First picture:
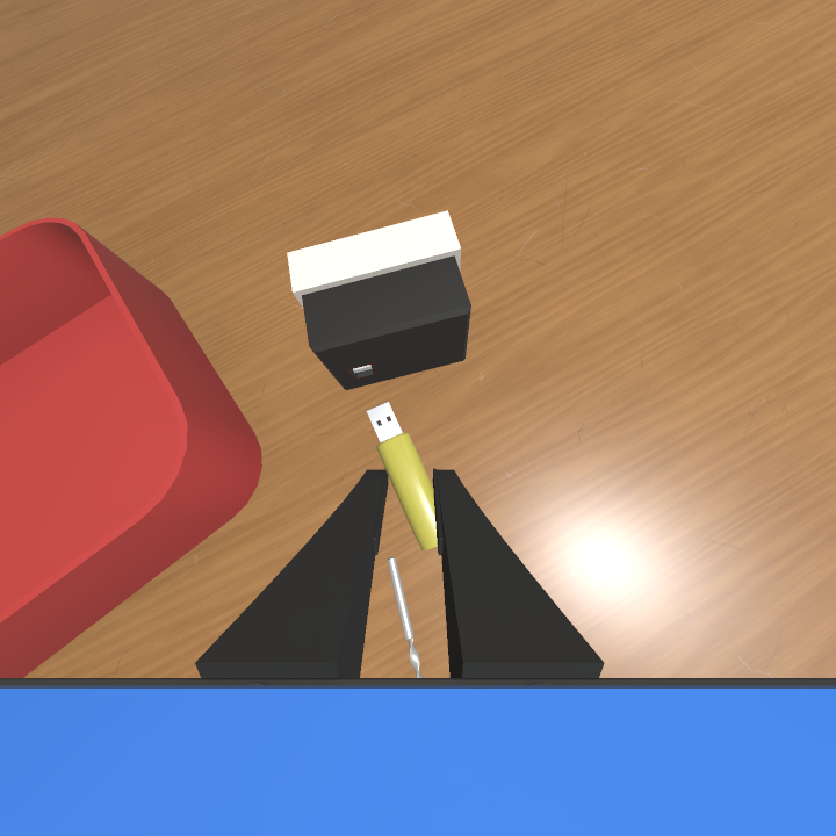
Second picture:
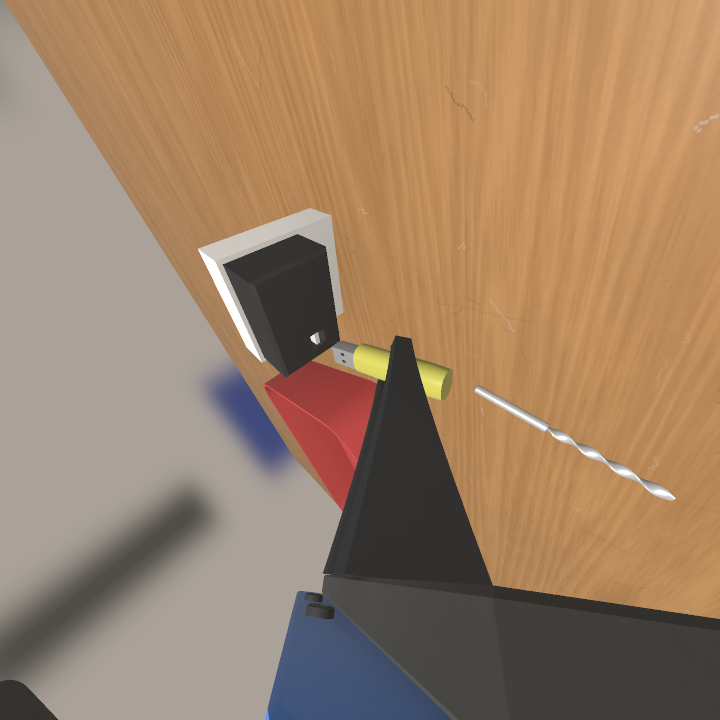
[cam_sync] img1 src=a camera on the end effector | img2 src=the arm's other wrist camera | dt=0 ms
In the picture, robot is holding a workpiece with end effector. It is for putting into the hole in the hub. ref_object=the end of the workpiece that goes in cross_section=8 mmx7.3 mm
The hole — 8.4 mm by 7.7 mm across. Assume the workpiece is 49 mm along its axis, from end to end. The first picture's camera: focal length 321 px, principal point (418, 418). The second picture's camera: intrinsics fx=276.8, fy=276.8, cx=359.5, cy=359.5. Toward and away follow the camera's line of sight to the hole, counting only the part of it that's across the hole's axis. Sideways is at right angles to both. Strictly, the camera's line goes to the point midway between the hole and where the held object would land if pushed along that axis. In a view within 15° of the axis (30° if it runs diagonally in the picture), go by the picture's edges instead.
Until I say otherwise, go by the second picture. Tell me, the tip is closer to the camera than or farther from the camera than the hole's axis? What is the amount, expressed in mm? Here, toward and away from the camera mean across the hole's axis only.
closer, 2.2 mm
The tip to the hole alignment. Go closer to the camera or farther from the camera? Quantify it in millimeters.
farther, 2.2 mm
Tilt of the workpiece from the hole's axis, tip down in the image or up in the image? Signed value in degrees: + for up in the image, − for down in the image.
-14
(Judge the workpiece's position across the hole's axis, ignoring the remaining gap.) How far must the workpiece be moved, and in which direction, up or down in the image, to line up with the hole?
1.4 mm down
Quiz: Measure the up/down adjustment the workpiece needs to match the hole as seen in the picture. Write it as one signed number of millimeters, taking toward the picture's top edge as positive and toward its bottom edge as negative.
-1.4 mm
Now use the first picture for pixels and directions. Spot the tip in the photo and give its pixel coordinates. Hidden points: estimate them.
(378, 407)
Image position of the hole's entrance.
(363, 371)
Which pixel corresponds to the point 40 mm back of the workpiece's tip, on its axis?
(426, 516)
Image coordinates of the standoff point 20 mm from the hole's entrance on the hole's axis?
(373, 423)
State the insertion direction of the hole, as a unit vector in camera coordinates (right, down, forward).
[-0.23, -0.93, 0.30]
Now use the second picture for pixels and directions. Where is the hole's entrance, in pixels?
(318, 339)
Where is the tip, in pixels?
(338, 350)
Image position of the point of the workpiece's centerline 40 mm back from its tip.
(423, 377)
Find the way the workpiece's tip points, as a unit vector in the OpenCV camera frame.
[-0.78, -0.26, 0.56]
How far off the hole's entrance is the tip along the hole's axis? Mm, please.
14.8 mm
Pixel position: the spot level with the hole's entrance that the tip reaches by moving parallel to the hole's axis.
(317, 334)
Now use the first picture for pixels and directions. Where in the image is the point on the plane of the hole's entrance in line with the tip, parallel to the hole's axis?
(370, 369)
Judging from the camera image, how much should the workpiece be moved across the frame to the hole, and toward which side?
2.6 mm toward the left
